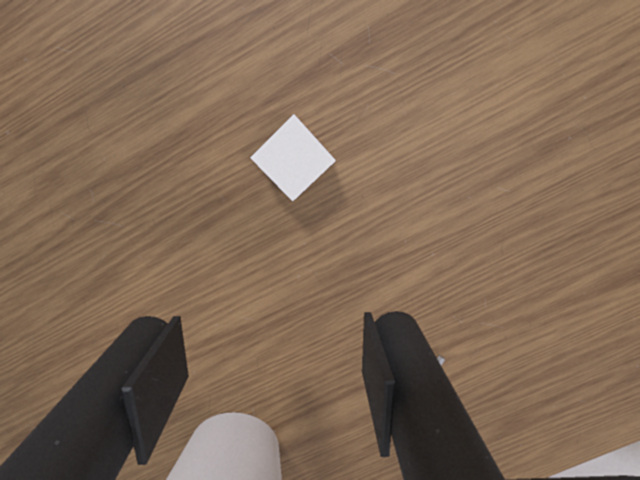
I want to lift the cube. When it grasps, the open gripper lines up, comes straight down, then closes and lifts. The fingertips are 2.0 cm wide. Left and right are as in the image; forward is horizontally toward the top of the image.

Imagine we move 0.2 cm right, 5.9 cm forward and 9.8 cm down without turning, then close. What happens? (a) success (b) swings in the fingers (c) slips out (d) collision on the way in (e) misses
c

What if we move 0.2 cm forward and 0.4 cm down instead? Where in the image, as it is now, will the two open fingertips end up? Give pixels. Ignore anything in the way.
(188, 331) and (360, 327)

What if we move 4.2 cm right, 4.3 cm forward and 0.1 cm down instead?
(339, 189) and (534, 187)
